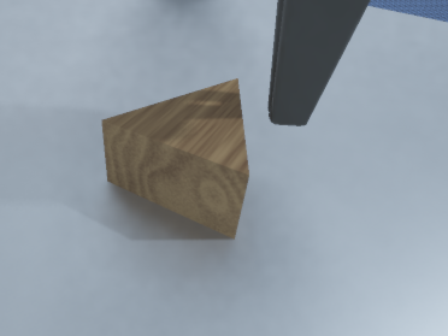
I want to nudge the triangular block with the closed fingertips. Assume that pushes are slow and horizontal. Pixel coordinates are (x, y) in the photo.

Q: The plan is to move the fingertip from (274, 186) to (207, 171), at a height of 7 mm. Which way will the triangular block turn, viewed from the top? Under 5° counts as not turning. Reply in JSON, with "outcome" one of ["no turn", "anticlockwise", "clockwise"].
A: {"outcome": "no turn"}
